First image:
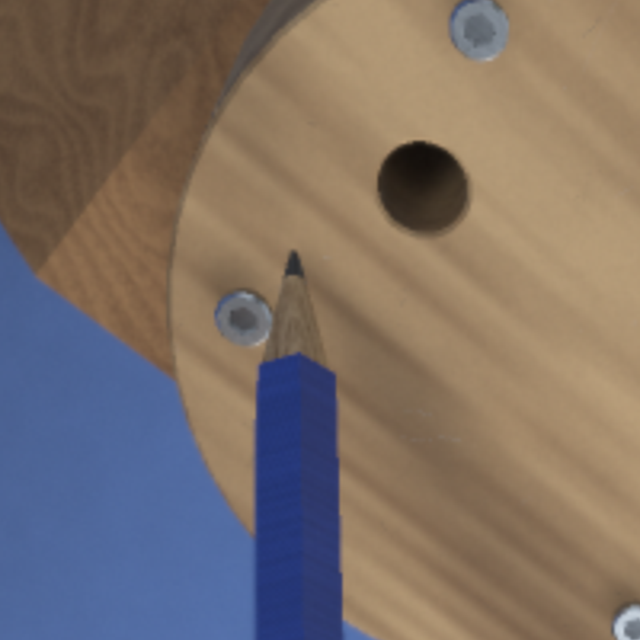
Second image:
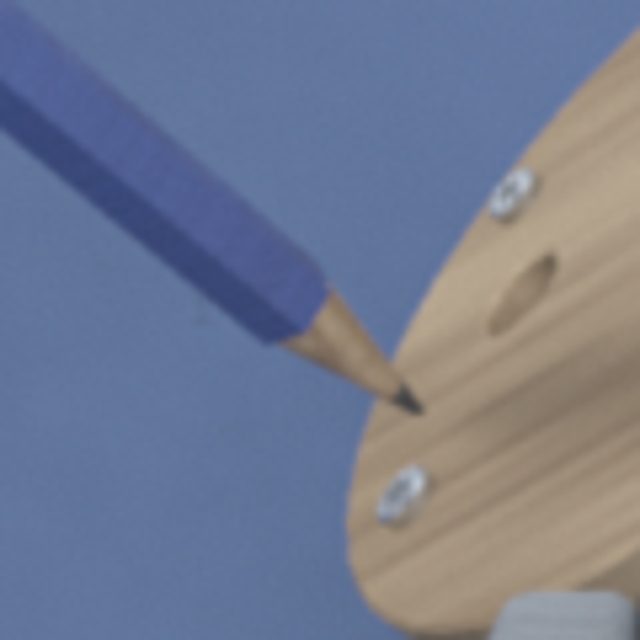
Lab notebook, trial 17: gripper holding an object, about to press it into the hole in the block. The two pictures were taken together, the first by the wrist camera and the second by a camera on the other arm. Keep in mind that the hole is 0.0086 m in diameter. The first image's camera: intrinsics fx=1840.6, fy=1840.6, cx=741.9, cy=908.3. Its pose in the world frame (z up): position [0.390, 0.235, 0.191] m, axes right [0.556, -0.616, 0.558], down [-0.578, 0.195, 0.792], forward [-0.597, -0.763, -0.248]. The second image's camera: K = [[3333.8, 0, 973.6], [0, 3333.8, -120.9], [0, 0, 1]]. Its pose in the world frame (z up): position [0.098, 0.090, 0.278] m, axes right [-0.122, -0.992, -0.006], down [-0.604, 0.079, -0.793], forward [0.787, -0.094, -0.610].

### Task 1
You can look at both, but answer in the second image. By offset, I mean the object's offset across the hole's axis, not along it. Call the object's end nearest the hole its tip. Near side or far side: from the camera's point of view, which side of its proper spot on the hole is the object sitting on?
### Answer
Near side
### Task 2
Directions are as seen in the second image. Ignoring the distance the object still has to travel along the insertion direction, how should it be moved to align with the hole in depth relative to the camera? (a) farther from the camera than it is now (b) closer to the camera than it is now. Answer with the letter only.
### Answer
a
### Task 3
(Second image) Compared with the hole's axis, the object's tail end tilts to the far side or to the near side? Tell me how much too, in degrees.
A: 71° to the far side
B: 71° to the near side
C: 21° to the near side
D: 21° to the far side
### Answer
C
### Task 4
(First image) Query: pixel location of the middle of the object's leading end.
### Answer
(294, 253)
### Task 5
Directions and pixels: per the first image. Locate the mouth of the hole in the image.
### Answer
(422, 189)
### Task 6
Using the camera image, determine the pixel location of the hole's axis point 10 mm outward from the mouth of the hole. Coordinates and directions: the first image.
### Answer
(419, 222)
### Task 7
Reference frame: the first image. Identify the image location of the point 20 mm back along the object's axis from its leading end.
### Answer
(295, 400)
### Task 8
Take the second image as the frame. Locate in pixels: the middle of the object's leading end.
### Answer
(421, 412)
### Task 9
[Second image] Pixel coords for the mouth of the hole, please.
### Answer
(519, 293)
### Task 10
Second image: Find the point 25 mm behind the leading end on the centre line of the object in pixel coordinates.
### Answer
(239, 260)
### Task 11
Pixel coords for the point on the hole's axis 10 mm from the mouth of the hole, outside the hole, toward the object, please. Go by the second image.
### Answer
(434, 223)
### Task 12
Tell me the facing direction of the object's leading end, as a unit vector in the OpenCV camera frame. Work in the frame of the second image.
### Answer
[0.46, 0.59, 0.67]
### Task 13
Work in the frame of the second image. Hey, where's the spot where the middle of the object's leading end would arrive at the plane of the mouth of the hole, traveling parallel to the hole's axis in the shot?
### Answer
(438, 426)
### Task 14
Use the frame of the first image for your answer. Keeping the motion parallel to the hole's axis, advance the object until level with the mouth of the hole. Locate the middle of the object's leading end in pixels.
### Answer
(295, 246)
